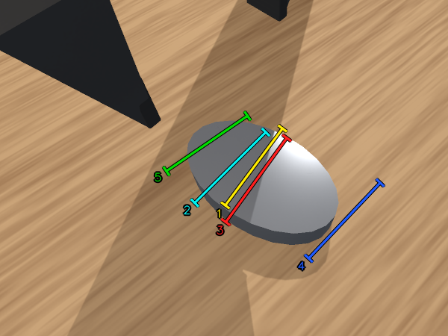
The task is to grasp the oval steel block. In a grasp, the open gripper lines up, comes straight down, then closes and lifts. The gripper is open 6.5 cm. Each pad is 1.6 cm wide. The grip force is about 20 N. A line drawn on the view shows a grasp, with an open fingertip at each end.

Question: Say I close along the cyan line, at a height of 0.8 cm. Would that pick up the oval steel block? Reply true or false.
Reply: true
